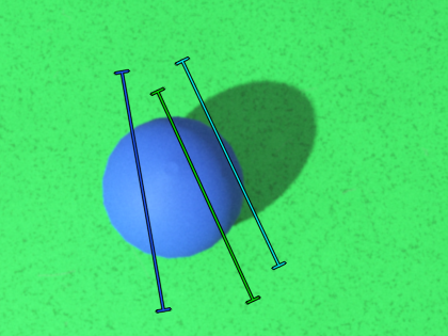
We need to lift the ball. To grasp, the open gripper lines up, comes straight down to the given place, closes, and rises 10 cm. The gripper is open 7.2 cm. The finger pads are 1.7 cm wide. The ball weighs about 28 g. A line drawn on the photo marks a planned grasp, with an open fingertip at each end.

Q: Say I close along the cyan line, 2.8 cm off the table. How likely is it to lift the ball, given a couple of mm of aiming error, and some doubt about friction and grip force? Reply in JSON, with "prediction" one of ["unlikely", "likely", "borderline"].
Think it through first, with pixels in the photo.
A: Open fingertips: (182, 61) and (278, 265)
Way in: clear.
The fingers overlap it by 1.4 cm from their tips.
They meet a corner or a slope.
That's too steep for friction to hold.
Answer: {"prediction": "unlikely"}
